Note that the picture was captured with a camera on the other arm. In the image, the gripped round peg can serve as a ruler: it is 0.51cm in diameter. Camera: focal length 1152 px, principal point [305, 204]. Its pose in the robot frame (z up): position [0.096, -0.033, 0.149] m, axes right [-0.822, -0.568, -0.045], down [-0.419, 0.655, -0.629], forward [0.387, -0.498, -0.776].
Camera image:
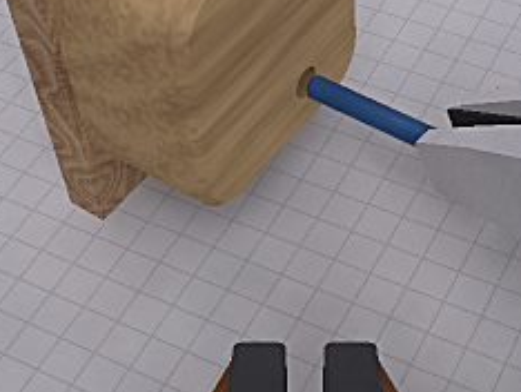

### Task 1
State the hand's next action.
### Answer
It's lined up and straight, so slide it straight in.

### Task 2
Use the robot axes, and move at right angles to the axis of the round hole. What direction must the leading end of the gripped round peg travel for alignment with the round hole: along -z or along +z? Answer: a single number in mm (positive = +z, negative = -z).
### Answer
0

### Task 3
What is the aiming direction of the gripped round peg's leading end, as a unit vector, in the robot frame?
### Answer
[1.00, 0.00, 0.00]

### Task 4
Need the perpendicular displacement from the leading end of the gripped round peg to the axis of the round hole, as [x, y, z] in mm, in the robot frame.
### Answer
[0.0, 0.0, 0.0]

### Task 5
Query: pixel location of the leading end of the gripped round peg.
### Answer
[311, 85]

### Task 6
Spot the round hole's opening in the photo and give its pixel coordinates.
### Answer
[306, 82]

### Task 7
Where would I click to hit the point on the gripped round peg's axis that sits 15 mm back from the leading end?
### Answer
[374, 114]

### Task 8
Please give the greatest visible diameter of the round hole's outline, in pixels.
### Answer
34

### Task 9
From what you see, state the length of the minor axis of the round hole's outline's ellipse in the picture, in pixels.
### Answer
15

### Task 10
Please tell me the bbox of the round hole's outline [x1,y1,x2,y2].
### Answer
[296, 66, 315, 98]

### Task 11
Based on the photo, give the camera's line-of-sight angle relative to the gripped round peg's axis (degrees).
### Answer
65

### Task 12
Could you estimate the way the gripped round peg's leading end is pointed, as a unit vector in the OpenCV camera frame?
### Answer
[-0.82, -0.42, 0.39]

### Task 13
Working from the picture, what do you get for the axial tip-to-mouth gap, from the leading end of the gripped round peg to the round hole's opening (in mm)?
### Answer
1

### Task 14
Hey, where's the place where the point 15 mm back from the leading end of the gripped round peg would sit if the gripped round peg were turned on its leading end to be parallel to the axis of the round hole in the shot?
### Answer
[374, 114]

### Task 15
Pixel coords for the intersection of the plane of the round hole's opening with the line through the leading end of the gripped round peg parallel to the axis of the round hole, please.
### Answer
[306, 82]

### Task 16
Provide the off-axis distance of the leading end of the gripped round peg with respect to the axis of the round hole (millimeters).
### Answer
0
